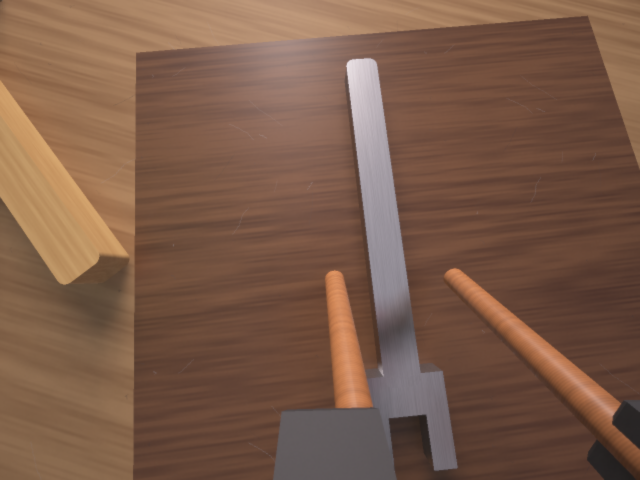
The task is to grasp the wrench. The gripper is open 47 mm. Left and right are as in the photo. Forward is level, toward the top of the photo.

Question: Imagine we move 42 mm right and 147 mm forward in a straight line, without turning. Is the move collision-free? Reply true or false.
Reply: true
